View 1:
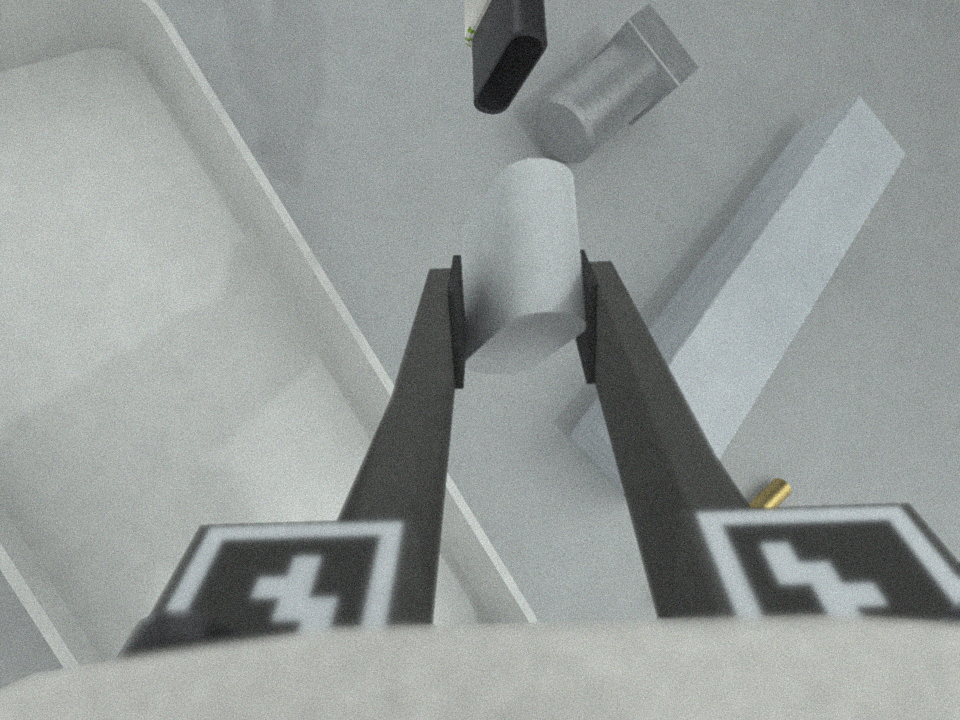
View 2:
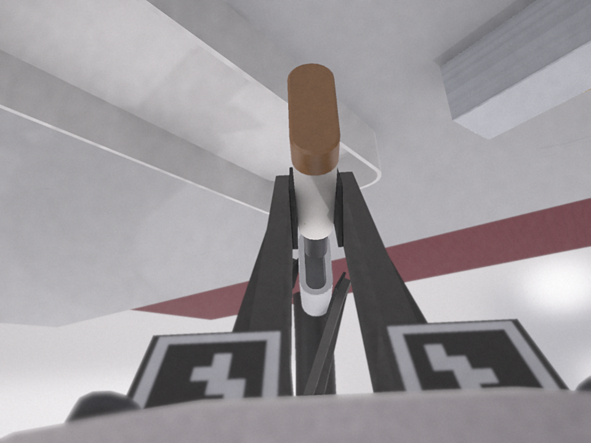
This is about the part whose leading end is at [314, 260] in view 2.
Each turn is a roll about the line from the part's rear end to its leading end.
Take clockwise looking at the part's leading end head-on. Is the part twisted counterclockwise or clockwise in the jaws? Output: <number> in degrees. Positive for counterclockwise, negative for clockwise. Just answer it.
25
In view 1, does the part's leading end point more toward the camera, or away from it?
Away
